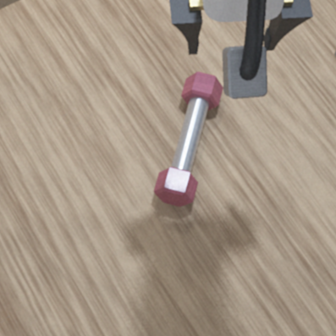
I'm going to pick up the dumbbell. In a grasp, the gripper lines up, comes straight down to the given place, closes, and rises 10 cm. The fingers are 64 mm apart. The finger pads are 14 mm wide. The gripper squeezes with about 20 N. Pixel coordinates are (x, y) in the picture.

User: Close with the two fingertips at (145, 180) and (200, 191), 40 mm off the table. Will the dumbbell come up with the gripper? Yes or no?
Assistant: No
